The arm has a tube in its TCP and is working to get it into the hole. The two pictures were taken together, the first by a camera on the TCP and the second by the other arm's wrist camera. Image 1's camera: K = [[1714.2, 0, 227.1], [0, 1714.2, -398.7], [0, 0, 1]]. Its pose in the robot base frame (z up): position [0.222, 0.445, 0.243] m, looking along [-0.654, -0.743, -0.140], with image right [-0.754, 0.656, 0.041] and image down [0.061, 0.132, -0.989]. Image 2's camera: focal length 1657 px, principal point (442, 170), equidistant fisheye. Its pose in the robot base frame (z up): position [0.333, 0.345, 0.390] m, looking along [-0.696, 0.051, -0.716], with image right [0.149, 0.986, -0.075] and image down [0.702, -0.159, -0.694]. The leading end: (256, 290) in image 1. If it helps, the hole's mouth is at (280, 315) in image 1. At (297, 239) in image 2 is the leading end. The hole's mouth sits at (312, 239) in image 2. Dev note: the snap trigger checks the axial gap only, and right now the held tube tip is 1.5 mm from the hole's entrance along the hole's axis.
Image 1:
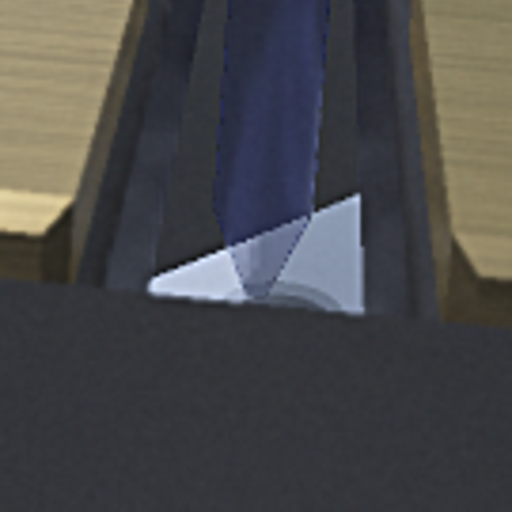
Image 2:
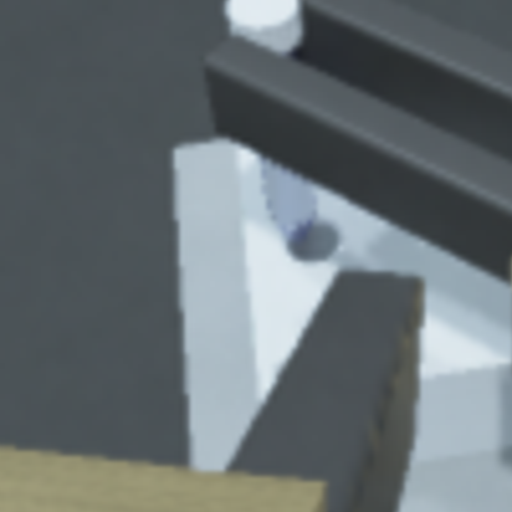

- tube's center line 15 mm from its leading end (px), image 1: (267, 147)
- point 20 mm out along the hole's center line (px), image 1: (290, 120)
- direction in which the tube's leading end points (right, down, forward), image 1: [-0.07, 0.98, 0.16]
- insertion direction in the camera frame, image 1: [-0.04, 0.99, 0.14]
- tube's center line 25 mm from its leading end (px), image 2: (283, 147)
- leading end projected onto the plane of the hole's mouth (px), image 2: (298, 244)
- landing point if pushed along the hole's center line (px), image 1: (255, 305)
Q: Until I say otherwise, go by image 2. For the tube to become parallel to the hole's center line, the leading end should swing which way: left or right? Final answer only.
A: right
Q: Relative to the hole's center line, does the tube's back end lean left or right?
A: right
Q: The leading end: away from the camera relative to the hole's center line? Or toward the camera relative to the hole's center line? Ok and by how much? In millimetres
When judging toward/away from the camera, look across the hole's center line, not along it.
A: toward, 0.5 mm
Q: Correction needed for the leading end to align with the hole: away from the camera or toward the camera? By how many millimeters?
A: away, 0.5 mm
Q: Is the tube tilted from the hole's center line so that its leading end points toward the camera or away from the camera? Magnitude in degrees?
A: 0°
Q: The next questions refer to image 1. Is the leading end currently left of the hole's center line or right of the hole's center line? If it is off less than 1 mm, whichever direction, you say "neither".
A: left
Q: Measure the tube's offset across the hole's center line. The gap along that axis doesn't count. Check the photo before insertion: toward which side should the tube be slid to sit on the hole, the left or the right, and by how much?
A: The right, 2.5 mm
